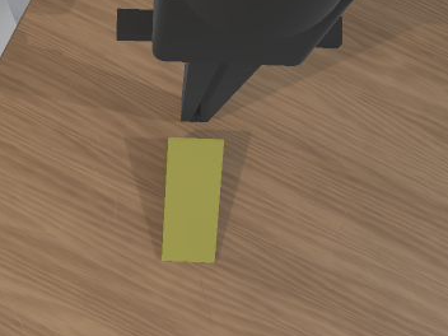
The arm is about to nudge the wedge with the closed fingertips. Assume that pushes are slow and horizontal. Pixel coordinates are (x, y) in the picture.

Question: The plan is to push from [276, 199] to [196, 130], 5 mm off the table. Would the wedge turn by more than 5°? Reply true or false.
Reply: true
